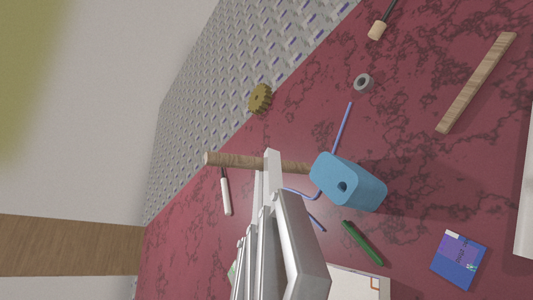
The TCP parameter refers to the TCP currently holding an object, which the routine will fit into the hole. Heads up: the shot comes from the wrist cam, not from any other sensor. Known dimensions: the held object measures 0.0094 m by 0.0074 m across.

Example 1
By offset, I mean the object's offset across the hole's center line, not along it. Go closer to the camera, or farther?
Closer.

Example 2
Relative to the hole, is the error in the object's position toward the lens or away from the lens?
Away from the lens

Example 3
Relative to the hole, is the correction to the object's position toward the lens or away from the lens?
Toward the lens

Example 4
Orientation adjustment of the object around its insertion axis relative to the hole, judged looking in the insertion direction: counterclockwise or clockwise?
counterclockwise

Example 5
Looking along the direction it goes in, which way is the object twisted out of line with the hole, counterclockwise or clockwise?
It's twisted 18° clockwise out of line.

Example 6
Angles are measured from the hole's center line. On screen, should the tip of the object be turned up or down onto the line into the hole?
down

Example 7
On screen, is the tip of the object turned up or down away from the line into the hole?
up

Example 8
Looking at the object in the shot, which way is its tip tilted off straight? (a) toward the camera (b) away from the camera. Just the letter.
a

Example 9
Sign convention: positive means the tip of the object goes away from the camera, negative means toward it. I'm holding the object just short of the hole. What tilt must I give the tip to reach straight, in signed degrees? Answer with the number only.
5

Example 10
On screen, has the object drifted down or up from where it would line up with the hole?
Up

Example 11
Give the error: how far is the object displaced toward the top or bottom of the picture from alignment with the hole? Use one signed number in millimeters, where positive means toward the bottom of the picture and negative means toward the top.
-6 mm
